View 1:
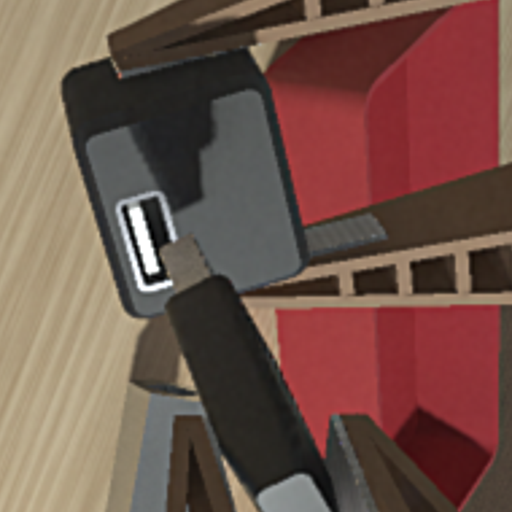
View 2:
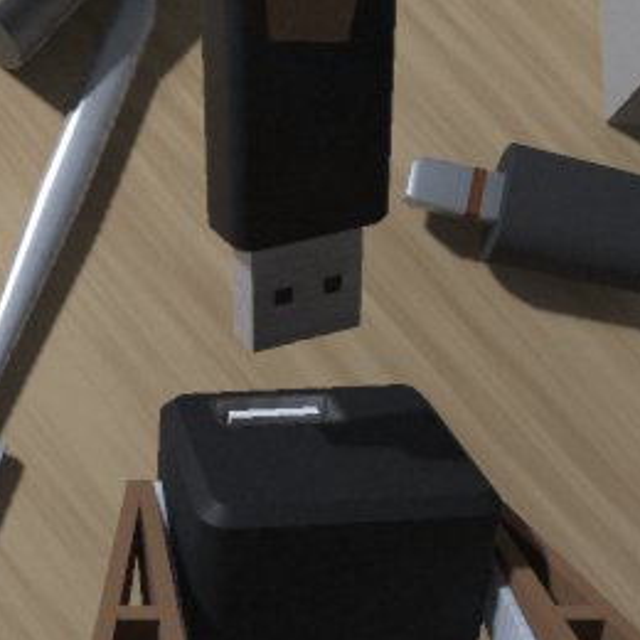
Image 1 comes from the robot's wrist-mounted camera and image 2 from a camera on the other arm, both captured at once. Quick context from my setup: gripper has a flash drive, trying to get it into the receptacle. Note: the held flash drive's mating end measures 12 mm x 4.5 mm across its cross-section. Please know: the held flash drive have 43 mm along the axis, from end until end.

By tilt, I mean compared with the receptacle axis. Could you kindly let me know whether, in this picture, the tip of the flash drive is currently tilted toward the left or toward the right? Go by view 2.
The tip is tilted toward the right.
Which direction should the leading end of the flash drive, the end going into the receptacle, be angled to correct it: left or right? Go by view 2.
left
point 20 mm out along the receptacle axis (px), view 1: (175, 322)
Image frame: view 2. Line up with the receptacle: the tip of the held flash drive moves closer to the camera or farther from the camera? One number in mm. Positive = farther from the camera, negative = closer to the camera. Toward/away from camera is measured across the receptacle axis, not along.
3.6
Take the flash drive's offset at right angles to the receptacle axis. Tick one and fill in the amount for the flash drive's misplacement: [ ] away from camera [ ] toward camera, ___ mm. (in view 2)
Toward camera, 3.6 mm
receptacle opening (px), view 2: (276, 410)
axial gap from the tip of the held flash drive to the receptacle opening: 11.2 mm
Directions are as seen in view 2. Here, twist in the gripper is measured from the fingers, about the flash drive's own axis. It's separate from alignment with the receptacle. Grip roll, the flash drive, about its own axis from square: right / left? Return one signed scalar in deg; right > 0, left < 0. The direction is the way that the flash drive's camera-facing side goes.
29.3
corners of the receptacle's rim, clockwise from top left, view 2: (213, 401), (327, 396), (341, 419), (224, 424)
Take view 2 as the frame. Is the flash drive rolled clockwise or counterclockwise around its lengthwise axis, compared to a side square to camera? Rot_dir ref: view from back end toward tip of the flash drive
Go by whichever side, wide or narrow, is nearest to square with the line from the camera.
counterclockwise
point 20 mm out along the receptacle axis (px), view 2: (291, 236)
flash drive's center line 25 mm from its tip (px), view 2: (297, 95)
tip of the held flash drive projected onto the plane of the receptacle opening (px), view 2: (288, 427)
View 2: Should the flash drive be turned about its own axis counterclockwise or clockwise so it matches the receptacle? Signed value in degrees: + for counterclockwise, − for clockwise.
-12.3
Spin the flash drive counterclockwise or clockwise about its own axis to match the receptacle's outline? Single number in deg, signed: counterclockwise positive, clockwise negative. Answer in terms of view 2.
-12.3
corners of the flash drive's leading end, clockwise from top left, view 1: (157, 248), (191, 230), (231, 300), (198, 317)
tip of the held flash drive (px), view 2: (297, 330)
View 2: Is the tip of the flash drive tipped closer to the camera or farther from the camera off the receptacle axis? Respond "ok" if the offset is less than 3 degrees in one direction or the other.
farther
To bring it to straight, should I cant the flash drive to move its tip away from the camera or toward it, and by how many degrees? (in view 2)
Tip toward the camera, 4.6°
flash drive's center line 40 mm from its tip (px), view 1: (293, 500)
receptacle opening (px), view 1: (151, 241)
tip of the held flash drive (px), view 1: (194, 274)
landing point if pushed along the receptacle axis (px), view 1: (180, 232)
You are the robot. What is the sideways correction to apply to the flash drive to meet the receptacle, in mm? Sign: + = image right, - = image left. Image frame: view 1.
-3.9 mm
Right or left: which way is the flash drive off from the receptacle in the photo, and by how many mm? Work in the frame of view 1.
Right, 3.9 mm
